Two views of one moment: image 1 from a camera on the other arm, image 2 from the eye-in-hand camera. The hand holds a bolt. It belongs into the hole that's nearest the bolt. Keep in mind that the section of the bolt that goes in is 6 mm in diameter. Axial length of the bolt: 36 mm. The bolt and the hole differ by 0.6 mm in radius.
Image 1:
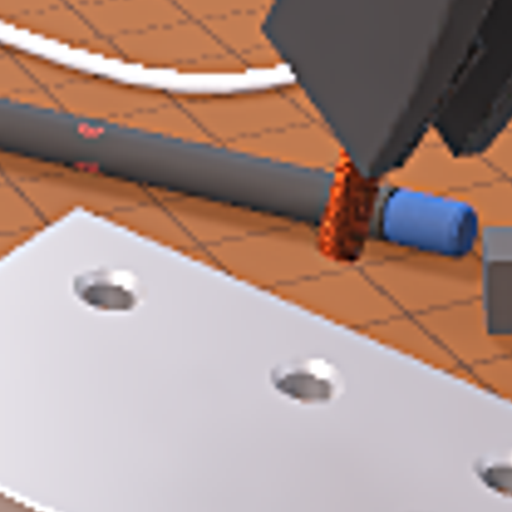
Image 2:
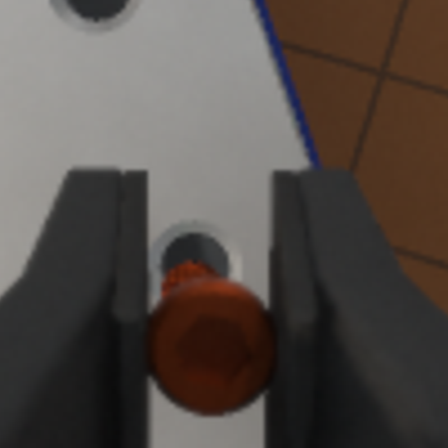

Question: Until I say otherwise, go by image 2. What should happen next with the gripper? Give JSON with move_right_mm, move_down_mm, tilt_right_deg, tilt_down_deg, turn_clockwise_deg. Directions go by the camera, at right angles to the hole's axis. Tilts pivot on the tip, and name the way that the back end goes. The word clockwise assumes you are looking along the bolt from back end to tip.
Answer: {"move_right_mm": -1.2, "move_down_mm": -0.4, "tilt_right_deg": -6, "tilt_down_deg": 0, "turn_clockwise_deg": 0}
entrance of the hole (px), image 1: (307, 379)
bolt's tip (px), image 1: (338, 252)
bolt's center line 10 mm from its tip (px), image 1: (356, 182)
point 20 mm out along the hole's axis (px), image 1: (329, 250)
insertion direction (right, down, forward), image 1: [-0.21, 0.75, 0.63]
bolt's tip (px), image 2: (192, 293)
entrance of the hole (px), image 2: (194, 269)
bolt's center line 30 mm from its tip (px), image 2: (209, 339)
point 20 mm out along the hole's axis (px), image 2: (179, 289)
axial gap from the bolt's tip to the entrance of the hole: 19.6 mm
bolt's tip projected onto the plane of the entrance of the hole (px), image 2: (205, 273)
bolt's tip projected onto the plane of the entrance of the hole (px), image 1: (316, 378)
